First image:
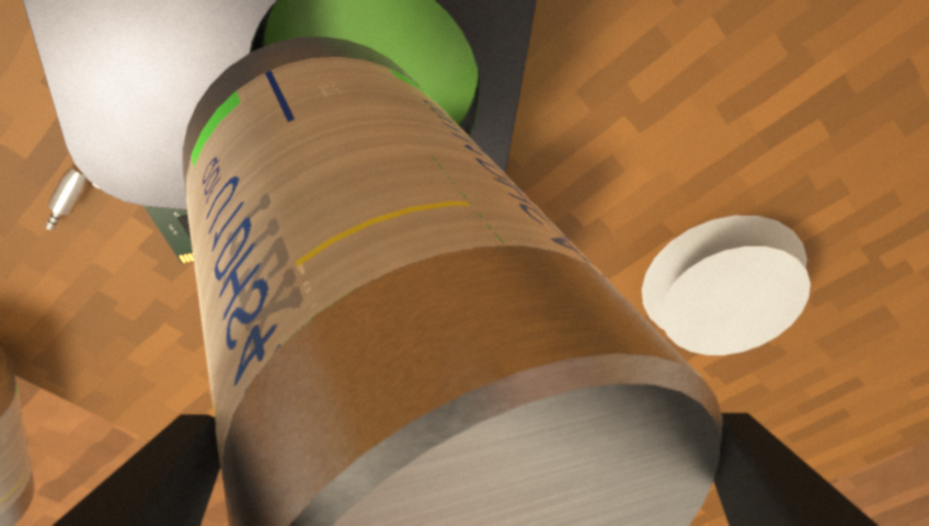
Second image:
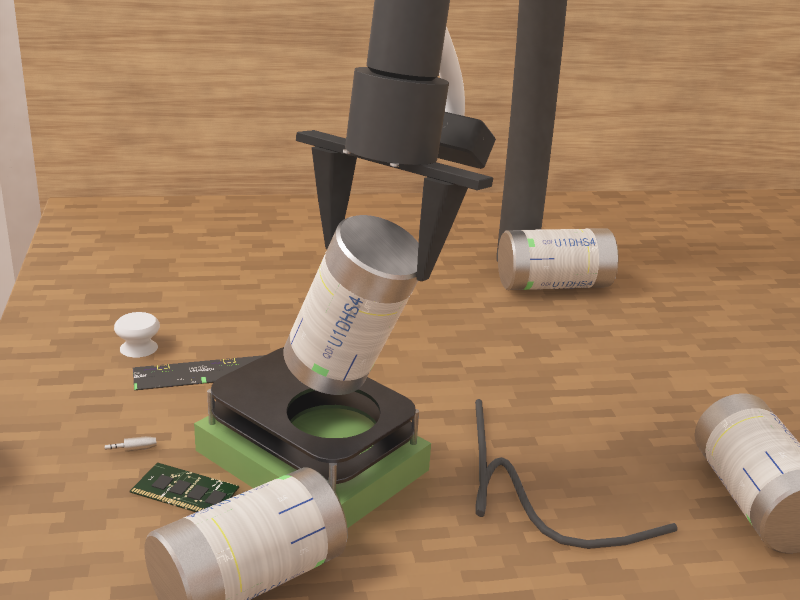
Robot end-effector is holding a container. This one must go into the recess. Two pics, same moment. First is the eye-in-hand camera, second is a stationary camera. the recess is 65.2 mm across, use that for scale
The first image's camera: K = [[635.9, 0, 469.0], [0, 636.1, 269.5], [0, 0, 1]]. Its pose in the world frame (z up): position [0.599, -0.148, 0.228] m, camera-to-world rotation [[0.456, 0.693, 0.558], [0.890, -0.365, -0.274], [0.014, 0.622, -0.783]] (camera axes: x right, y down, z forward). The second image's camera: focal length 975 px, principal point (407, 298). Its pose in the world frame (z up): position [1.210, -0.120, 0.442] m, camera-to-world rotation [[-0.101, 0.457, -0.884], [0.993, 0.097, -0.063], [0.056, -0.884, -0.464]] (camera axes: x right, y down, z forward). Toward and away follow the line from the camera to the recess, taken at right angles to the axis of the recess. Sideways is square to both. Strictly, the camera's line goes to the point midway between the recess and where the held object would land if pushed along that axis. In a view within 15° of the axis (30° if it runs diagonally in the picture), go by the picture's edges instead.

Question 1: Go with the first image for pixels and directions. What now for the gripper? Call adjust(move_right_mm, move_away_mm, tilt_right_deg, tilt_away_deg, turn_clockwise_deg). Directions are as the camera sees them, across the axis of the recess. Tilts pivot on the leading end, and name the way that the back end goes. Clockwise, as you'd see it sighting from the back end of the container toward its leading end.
adjust(6.2, -4.4, -20, 10, 0)
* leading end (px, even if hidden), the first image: (317, 161)
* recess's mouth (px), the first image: (365, 93)
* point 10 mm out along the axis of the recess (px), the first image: (360, 108)
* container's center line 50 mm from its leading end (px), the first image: (376, 278)
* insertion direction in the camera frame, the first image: [-0.01, -0.62, 0.78]
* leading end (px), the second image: (324, 363)
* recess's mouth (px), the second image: (333, 410)
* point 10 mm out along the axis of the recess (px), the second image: (333, 398)
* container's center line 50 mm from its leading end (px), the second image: (350, 311)
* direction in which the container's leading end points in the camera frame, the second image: [-0.38, 0.72, 0.58]
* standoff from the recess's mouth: 36.3 mm
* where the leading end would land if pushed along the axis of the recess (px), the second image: (323, 407)
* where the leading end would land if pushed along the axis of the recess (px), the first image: (339, 99)

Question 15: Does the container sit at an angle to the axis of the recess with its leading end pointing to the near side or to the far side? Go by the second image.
far side

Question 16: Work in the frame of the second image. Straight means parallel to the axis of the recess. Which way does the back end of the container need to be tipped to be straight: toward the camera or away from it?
The back end needs to be tipped away from the camera.
